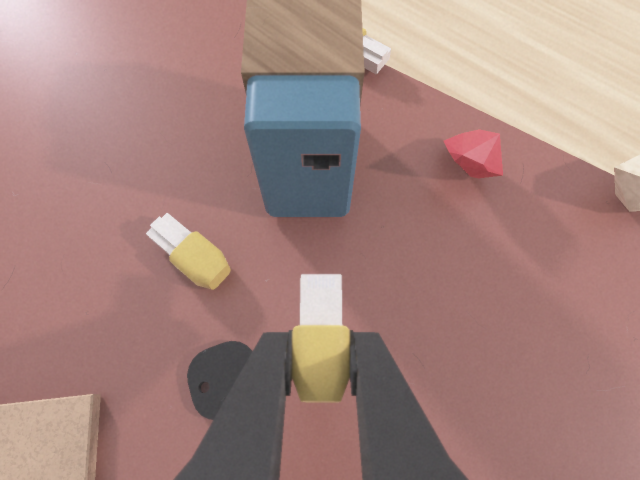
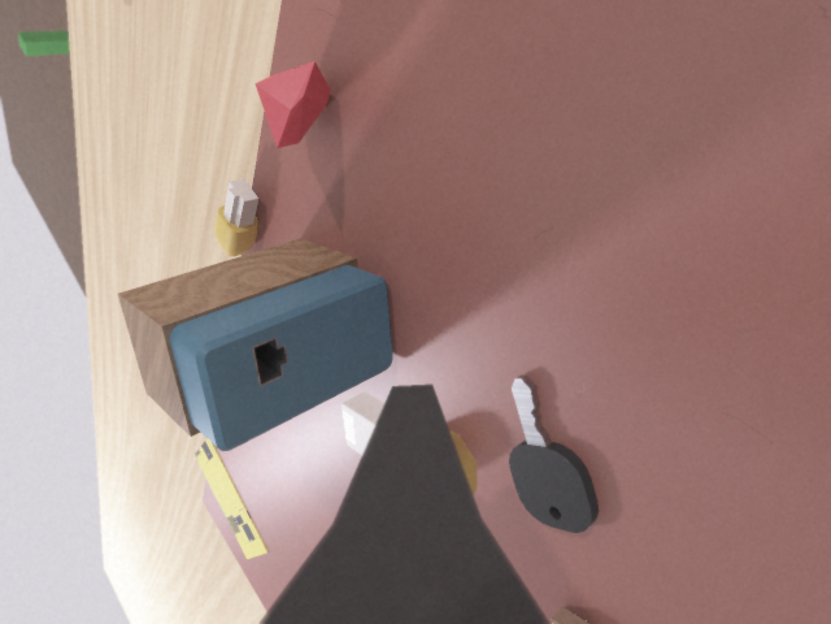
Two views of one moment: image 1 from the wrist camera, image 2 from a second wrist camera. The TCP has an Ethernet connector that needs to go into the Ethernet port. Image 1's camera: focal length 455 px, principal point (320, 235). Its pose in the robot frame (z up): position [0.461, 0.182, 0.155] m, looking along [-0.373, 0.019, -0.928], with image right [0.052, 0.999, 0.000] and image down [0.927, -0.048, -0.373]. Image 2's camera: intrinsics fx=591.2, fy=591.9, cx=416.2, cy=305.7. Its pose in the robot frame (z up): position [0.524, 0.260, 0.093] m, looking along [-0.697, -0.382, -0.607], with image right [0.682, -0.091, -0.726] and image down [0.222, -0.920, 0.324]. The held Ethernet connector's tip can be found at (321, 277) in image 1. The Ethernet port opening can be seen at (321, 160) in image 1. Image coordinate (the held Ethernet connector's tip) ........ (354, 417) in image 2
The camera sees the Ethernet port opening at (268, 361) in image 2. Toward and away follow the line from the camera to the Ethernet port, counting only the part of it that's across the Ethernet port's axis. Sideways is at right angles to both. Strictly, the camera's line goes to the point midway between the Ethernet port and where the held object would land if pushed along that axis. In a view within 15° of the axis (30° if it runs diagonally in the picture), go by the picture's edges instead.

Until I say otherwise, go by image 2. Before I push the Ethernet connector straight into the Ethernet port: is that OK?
Yes. It's lined up and straight, so guide it straight in.
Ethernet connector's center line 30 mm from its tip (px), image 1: (320, 385)
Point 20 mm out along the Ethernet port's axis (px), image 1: (321, 216)
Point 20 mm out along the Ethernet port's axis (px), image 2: (308, 387)
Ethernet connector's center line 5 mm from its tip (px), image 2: (368, 426)
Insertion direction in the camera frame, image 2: [-0.69, -0.27, 0.68]
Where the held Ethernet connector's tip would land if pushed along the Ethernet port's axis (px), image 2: (268, 361)
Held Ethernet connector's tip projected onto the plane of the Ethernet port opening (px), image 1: (321, 160)

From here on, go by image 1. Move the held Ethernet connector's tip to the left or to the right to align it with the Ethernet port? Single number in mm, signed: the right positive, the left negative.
0.0

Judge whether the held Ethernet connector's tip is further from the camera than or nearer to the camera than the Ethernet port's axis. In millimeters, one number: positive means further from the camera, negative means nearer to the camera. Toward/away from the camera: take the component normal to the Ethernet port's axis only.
0.0
